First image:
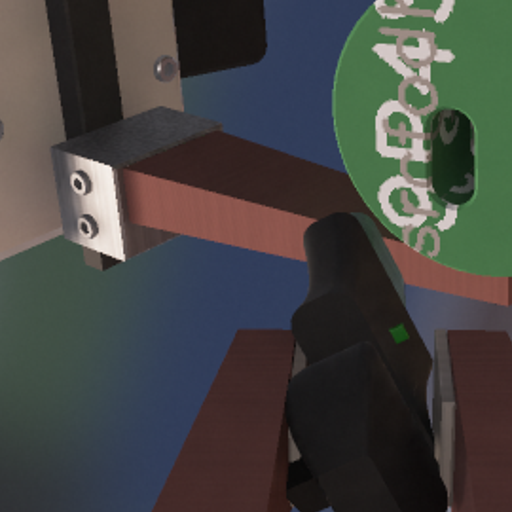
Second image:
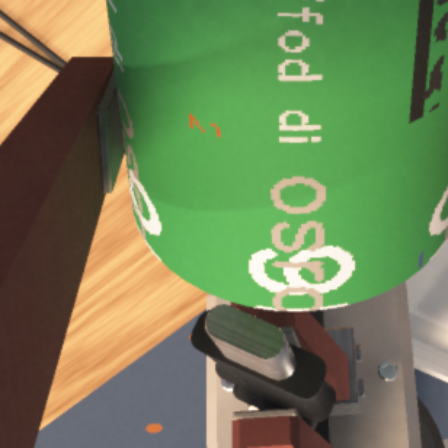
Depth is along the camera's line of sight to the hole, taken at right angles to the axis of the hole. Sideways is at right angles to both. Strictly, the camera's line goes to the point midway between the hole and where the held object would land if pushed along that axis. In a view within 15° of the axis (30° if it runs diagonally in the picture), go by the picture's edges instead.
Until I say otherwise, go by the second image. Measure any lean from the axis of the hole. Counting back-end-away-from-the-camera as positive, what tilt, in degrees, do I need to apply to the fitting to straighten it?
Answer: -25 degrees
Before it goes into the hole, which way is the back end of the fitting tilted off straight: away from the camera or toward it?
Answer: The back end is tilted 25° away from the camera.
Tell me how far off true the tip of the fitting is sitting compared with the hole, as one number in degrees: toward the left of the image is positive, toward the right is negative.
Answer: 7°
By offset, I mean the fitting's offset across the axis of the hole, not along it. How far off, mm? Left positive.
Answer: 2.7 mm
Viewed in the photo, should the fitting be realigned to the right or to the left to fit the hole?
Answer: Right
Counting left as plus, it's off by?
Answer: 2.7 mm
